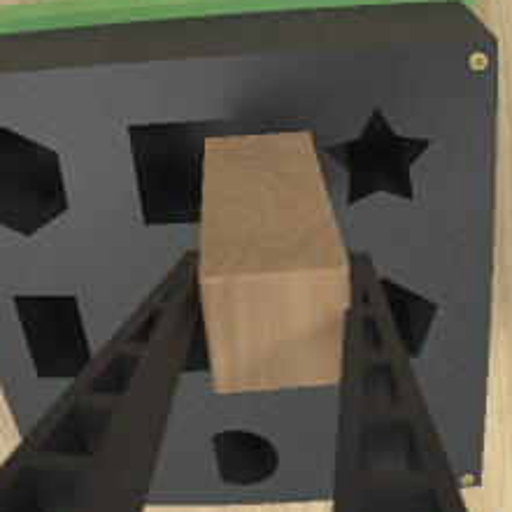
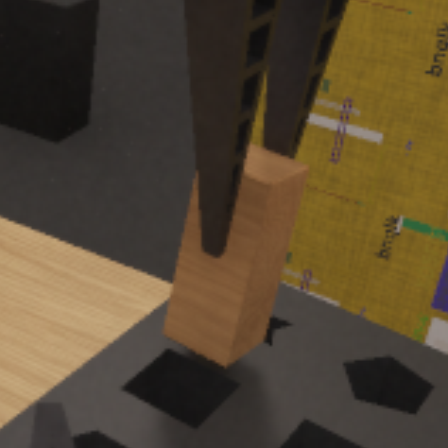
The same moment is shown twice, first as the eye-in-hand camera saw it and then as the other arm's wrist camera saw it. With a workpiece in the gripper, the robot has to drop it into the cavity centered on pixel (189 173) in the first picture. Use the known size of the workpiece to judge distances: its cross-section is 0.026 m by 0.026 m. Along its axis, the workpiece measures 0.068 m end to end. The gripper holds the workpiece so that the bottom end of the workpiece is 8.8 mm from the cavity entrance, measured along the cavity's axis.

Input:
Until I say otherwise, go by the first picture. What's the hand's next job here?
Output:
Swing the workpiece's rear end 5.4° left, pivoting on its leading end. Roll it 2.3° counterclockwise, as seen from its rear end. Shift the workpiece 19 mm left and 7 mm away from the camera. Then guide it straight in.
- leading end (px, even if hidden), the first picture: (259, 180)
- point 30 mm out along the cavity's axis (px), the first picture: (172, 226)
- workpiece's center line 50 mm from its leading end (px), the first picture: (272, 284)
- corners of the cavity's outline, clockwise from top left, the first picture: (127, 125), (238, 117), (249, 219), (144, 225)
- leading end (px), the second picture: (213, 339)
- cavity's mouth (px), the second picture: (181, 386)
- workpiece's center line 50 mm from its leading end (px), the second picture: (243, 209)
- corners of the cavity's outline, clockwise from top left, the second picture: (119, 388), (168, 348), (241, 384), (196, 429)
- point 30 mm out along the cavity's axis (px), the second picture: (193, 314)
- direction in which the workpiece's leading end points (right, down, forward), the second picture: [-0.15, 0.89, 0.43]
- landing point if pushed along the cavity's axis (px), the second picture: (209, 358)
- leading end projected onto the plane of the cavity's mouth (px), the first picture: (261, 167)
